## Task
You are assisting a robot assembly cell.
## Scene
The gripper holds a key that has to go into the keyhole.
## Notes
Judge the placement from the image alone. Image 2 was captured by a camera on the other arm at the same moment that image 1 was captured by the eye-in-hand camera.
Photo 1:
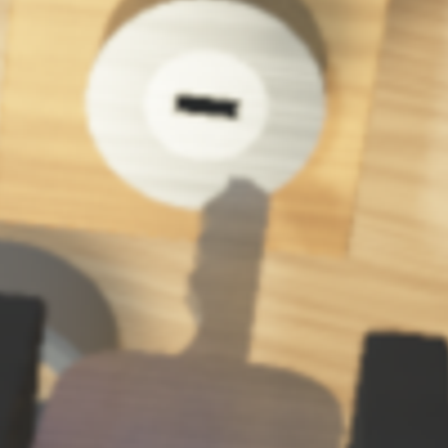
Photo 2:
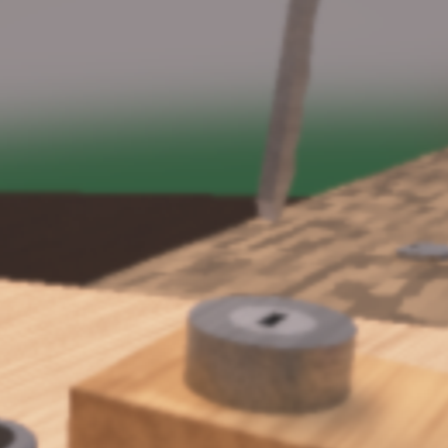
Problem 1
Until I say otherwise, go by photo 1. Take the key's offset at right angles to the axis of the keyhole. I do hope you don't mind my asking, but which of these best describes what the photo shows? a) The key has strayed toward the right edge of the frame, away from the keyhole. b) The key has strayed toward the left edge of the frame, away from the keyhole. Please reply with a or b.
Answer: a
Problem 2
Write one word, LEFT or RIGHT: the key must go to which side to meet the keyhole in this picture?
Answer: LEFT
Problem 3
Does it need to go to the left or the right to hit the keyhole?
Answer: left
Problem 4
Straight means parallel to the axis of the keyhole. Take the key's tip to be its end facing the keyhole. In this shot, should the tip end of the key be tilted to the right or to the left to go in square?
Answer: It should be tilted to the left.
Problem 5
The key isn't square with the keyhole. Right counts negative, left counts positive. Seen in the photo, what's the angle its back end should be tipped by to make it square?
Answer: -2°
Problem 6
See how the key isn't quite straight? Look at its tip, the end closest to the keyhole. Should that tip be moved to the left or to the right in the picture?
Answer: Left
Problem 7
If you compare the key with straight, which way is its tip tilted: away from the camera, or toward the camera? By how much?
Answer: Away from the camera, 4 degrees
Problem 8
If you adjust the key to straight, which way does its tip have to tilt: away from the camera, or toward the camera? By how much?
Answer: Toward the camera, 4 degrees
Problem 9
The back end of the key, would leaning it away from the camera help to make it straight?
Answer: Yes
